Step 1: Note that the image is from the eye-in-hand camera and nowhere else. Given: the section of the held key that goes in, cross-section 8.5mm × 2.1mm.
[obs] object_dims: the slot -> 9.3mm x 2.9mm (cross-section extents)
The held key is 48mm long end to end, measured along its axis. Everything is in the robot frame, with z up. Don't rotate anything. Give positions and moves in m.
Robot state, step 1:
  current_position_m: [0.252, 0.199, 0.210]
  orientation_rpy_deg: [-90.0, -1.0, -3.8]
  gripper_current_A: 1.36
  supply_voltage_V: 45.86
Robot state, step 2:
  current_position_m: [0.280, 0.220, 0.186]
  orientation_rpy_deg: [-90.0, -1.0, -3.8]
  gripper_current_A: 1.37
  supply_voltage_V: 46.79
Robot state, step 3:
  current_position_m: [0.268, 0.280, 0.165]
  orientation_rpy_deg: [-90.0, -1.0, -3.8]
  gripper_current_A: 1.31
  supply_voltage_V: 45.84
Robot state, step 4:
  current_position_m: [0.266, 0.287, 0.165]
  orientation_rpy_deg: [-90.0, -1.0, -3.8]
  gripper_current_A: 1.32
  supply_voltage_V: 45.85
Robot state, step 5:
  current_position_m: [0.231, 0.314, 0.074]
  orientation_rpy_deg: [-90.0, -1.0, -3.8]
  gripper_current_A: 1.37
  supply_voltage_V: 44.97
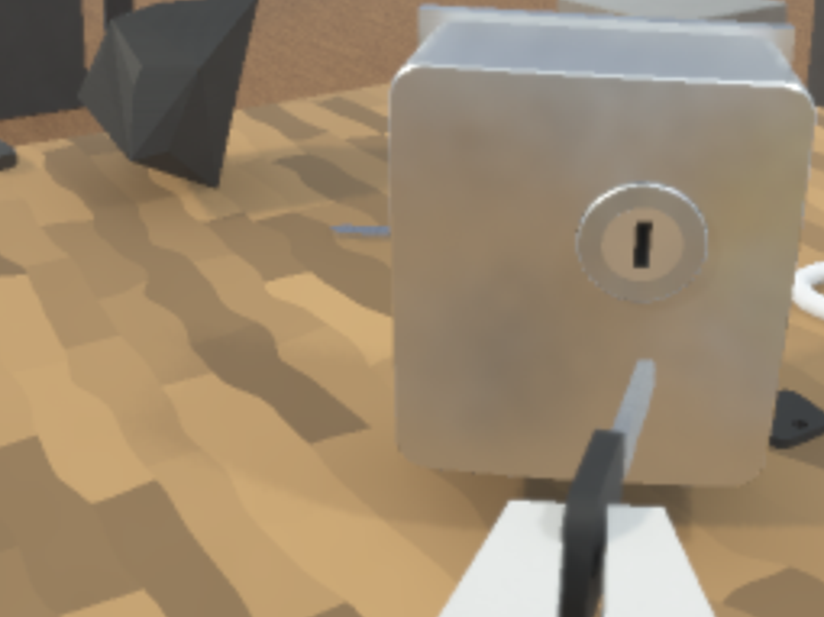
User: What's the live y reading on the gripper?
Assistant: 0.314
